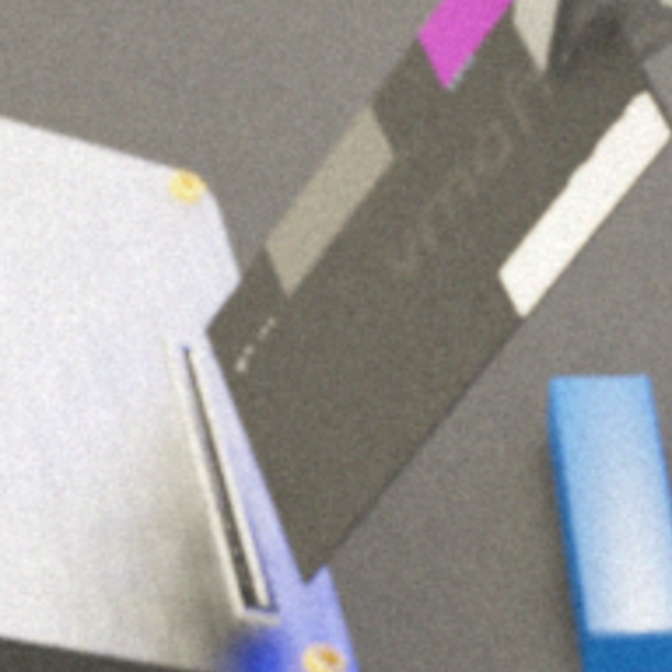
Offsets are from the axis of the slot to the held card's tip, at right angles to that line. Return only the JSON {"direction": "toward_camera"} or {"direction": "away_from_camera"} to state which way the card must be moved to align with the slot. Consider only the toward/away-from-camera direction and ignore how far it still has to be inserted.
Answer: {"direction": "toward_camera"}

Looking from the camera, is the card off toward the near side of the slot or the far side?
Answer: Far side

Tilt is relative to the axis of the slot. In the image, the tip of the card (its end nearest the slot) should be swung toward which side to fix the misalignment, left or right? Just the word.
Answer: right

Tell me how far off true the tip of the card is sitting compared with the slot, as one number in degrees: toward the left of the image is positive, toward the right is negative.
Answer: 6.1°

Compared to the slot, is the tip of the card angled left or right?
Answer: Left.

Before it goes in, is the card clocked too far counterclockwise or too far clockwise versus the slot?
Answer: counterclockwise

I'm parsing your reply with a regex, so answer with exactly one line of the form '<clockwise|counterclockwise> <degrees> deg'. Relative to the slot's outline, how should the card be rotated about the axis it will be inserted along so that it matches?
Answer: clockwise 5.3 deg

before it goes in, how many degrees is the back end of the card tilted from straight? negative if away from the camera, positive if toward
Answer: -3.5°

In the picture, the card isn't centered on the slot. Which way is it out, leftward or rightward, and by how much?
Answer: Rightward, 2.8 mm
